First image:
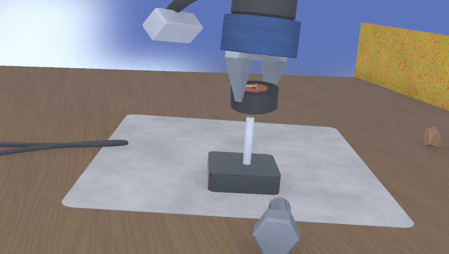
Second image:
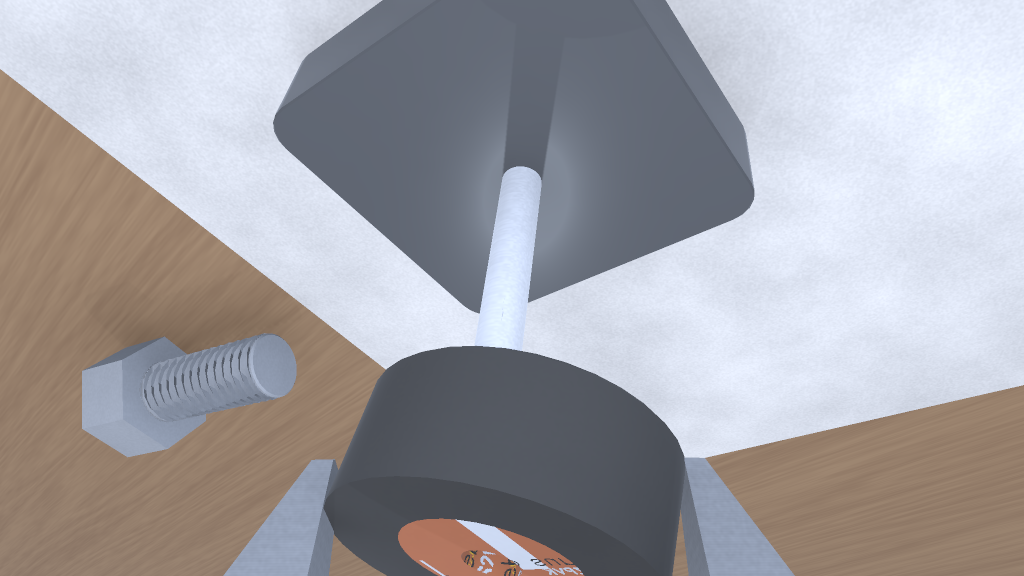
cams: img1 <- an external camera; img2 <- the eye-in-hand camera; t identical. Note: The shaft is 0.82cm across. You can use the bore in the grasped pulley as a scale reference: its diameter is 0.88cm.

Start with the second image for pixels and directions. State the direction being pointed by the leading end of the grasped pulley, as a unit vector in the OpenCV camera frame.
[0.24, -0.75, 0.61]

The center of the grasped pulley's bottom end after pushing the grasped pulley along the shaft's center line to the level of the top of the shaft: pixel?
[531, 384]

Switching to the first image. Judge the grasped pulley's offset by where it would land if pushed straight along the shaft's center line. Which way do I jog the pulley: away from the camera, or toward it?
toward

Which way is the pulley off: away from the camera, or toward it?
away

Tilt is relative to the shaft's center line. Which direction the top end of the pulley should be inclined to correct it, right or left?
It should be inclined to the right.

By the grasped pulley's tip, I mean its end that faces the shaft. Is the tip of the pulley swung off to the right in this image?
Yes.

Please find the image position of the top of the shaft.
[250, 116]

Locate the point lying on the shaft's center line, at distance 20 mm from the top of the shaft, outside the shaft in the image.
[252, 97]

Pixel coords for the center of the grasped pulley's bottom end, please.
[254, 106]

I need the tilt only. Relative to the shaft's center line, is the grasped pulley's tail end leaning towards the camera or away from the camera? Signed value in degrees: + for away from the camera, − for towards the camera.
-8

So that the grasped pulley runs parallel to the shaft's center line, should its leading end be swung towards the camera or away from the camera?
Towards

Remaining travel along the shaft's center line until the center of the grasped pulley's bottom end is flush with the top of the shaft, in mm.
10.4 mm

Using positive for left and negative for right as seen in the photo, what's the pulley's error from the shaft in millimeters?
-2.8 mm

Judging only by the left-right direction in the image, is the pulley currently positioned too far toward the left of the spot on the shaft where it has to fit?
No

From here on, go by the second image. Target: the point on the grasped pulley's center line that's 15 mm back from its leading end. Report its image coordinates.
[500, 529]

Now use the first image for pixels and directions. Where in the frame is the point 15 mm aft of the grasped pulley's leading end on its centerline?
[254, 92]

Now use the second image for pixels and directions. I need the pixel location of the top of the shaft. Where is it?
[493, 382]

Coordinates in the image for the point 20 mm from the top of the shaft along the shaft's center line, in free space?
[477, 494]

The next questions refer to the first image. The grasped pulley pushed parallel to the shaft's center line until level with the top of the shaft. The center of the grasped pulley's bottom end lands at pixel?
[253, 116]

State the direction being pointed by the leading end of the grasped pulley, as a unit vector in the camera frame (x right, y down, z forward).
[-0.01, 0.93, 0.37]

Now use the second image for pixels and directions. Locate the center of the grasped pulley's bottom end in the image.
[525, 439]

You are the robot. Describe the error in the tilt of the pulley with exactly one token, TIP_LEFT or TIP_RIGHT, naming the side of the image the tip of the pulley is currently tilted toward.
TIP_RIGHT

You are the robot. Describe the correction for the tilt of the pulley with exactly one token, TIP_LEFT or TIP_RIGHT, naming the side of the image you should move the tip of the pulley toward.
TIP_LEFT
